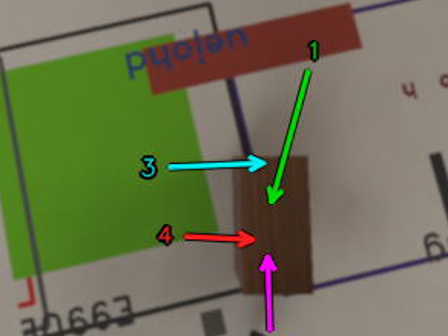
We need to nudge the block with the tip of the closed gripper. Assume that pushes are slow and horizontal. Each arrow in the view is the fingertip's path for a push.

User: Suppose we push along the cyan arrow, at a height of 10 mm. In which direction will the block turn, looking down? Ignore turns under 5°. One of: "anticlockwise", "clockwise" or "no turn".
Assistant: clockwise
